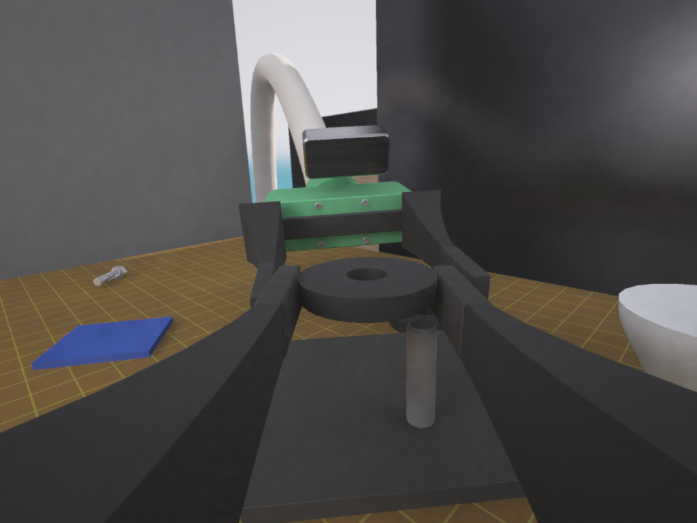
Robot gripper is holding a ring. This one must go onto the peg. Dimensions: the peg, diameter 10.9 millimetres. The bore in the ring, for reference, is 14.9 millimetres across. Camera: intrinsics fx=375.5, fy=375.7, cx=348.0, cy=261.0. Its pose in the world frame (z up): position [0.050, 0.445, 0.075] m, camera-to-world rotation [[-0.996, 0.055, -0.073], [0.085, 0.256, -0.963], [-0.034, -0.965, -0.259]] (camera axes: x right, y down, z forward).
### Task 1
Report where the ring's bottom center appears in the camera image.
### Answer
(367, 294)

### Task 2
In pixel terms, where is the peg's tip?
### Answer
(422, 324)

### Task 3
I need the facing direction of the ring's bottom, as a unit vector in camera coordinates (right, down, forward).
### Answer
[0.03, 0.97, 0.26]

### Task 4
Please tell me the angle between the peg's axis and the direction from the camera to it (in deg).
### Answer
66°

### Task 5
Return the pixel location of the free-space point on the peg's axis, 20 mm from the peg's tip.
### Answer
(423, 271)

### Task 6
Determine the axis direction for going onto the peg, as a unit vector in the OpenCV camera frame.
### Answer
[0.03, 0.97, 0.26]

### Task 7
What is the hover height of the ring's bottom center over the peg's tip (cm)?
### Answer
1.10 cm

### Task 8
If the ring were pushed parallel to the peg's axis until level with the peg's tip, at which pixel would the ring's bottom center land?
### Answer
(367, 322)

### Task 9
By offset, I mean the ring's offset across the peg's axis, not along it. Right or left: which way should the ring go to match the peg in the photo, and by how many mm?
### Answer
Right, 19.8 mm

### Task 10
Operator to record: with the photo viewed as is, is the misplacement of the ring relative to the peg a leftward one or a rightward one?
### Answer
Leftward

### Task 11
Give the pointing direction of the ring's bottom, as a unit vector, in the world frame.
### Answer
[0.00, 0.00, -1.00]

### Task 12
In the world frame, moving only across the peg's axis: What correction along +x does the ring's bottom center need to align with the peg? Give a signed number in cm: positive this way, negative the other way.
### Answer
-1.92

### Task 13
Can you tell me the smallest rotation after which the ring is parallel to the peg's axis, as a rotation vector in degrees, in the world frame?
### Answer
[0, 0, 0]

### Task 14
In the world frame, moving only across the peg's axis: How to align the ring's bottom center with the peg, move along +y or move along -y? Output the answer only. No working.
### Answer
+y

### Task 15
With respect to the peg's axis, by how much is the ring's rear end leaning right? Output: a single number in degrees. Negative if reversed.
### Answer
0

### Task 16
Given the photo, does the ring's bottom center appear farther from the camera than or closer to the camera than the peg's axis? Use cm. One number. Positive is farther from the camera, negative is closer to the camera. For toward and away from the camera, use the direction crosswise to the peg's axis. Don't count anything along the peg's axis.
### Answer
0.08
